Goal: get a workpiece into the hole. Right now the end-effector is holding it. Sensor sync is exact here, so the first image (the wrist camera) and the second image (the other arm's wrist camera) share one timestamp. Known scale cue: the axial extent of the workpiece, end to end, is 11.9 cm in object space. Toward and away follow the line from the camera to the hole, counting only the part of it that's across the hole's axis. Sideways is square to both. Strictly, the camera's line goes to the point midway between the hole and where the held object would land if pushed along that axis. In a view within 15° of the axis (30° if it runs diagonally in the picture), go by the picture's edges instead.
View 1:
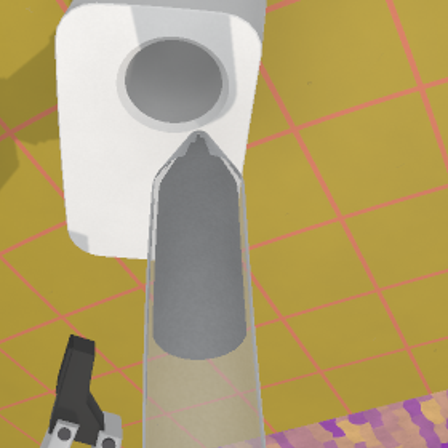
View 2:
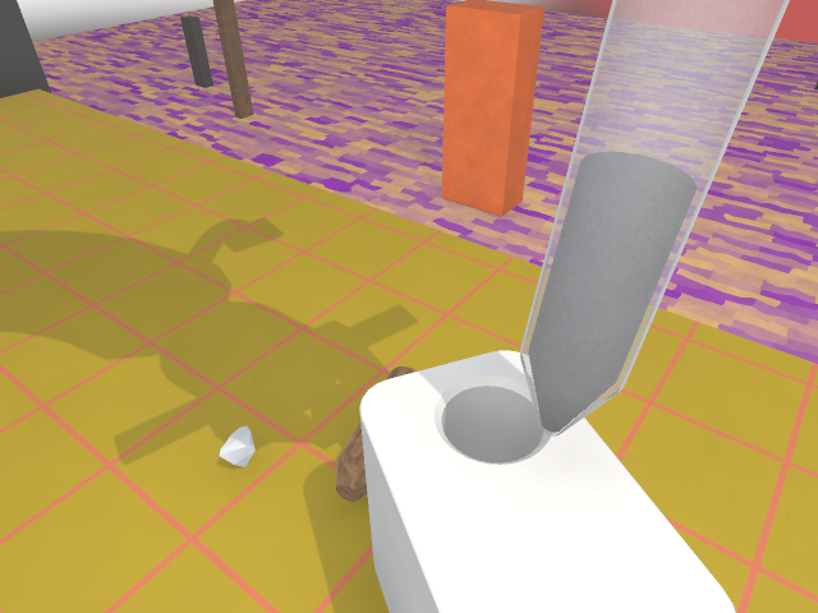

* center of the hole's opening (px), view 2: x=492, y=416
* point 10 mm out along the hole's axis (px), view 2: x=495, y=389
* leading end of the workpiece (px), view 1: x=198, y=138
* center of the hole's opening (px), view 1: x=172, y=86
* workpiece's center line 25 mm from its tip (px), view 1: x=198, y=200
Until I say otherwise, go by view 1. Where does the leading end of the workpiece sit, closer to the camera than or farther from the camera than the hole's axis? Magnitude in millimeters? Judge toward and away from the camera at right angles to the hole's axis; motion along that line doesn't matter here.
11.4 mm farther
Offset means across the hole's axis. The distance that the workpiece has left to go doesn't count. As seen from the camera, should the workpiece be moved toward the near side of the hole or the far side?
near
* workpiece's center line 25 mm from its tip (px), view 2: x=577, y=349
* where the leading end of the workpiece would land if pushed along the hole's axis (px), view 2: x=547, y=442
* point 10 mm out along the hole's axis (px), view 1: x=166, y=106
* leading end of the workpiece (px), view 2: x=550, y=426
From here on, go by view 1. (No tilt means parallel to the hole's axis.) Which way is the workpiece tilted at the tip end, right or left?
Left
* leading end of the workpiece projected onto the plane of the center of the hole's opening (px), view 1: x=201, y=127
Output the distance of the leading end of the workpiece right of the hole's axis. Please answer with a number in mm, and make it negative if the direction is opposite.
10.2
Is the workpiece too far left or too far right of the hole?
right
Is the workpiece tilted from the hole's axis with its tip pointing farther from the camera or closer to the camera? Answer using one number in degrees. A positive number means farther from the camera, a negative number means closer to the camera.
-1
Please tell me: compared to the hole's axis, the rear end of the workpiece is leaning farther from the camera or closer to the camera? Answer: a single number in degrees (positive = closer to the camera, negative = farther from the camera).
-1
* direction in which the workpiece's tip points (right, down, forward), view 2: [-0.08, 0.80, 0.60]
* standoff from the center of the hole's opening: 5.7 mm
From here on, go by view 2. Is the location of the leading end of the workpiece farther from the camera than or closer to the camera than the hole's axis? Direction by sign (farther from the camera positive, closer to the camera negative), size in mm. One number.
-5.1
